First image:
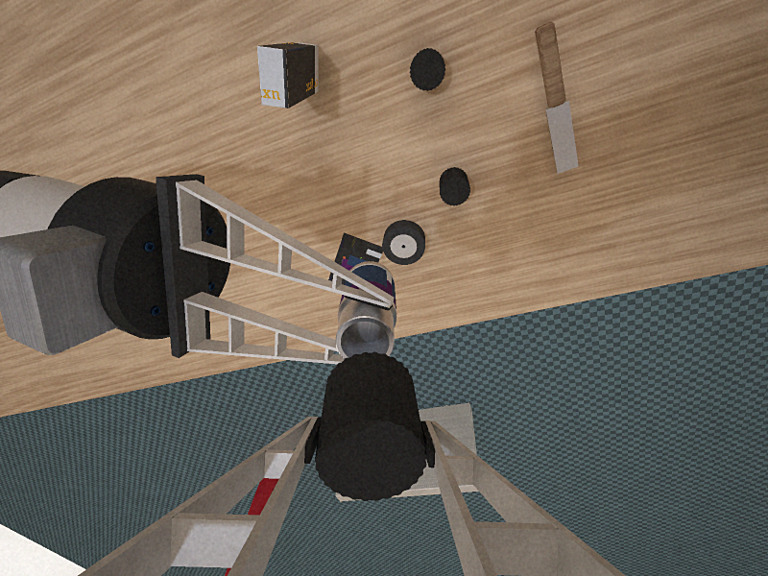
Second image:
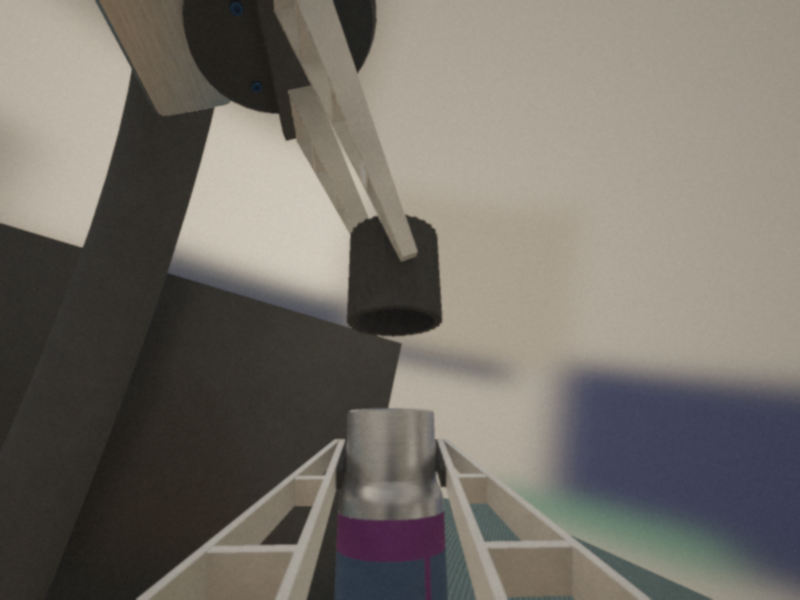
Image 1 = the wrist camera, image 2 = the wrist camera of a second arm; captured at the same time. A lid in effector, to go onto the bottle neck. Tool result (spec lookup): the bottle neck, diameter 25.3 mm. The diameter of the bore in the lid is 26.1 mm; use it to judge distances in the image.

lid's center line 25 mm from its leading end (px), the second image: [393, 255]
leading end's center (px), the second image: [394, 322]
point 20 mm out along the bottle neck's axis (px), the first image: [362, 371]
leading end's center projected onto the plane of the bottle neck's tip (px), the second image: [395, 411]
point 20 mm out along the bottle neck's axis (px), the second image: [391, 344]
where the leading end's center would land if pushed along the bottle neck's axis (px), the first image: [372, 346]
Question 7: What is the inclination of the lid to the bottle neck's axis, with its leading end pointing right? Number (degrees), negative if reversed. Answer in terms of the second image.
0
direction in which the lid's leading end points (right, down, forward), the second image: [0.02, 0.93, -0.38]
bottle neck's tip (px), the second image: [391, 411]
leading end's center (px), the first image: [370, 388]
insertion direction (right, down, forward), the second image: [0.01, 0.94, -0.34]
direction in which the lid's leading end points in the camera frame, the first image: [-0.05, -0.40, 0.91]
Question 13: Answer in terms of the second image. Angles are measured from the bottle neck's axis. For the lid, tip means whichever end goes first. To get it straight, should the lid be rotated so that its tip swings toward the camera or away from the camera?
Away from the camera
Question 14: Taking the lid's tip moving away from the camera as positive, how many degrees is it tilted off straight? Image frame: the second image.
-3°
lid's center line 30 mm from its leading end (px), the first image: [371, 457]
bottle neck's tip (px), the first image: [364, 342]
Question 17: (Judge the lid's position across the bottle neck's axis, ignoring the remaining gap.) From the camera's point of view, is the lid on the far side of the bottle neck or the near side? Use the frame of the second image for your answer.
The far side
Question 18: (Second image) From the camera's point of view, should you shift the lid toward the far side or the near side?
The near side
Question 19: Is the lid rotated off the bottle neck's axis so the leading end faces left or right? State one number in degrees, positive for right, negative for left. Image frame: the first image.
-3
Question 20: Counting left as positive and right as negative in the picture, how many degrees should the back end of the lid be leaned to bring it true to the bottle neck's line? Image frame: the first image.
3°
